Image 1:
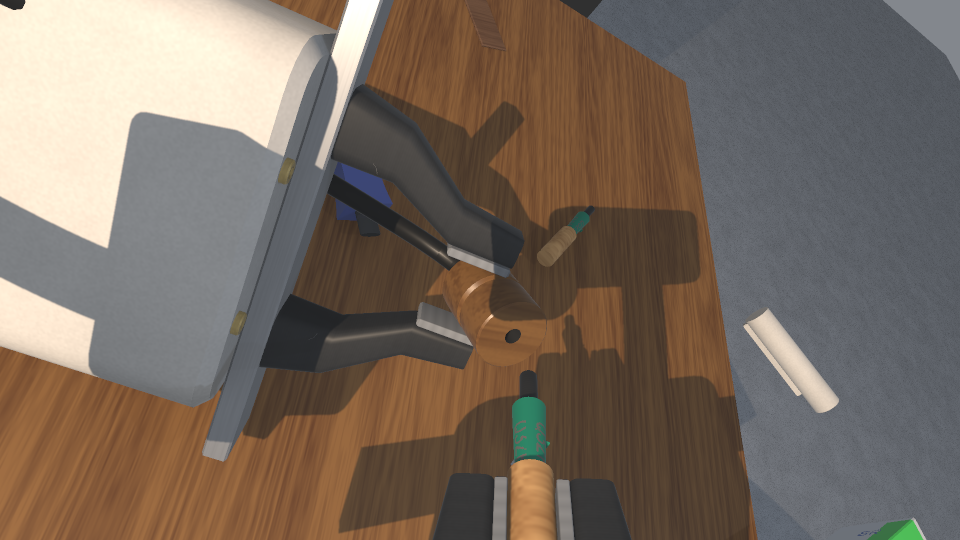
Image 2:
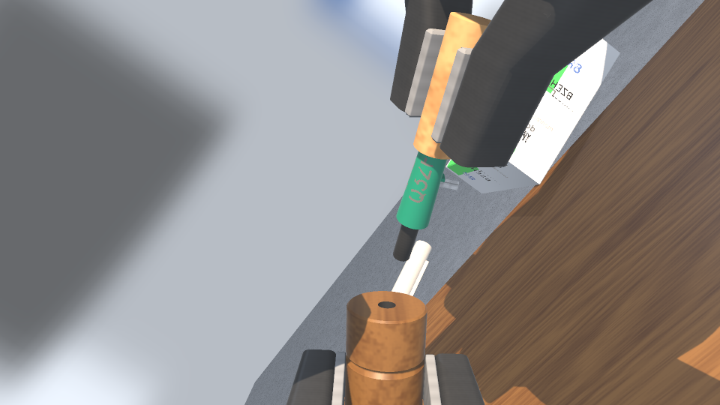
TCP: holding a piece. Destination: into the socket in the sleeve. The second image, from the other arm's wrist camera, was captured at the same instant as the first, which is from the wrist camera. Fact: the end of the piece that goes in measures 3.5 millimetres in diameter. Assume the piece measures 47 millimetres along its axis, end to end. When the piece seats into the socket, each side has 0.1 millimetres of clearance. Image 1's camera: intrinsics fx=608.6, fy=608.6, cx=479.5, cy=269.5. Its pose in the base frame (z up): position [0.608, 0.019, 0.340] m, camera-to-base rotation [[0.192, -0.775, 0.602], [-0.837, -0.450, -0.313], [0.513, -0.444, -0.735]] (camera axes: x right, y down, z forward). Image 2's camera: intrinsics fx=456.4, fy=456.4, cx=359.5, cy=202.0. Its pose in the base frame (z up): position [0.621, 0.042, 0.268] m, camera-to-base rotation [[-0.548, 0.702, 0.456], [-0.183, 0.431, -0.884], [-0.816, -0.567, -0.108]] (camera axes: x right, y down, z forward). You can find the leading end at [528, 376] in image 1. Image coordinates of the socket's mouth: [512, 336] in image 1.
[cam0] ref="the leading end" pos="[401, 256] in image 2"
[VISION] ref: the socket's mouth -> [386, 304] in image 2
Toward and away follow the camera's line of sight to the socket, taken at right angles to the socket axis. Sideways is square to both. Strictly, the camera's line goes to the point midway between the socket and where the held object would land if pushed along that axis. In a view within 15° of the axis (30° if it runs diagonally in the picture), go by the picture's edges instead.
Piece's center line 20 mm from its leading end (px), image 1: [529, 453]
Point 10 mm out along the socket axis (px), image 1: [533, 364]
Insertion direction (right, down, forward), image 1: [-0.37, -0.48, 0.79]
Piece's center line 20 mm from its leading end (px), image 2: [427, 171]
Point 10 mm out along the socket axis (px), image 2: [388, 258]
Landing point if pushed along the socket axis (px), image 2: [399, 305]
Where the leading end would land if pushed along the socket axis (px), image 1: [506, 345]
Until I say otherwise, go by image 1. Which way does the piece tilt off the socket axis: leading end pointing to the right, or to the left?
Right
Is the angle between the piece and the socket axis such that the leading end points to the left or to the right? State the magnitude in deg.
22° right
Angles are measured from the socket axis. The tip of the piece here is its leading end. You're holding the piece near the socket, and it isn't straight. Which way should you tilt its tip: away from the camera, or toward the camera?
toward
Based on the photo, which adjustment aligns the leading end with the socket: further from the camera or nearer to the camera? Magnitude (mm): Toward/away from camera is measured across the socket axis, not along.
1.2 mm nearer
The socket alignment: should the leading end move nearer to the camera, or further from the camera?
Nearer
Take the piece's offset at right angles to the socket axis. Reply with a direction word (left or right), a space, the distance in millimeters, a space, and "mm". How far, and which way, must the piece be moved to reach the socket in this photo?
right 2.3 mm
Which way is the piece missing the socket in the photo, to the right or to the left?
It's missing it to the left.
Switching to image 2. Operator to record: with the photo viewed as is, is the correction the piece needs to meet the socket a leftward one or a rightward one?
Leftward
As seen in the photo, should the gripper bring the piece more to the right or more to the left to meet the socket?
It should bring it more to the left.
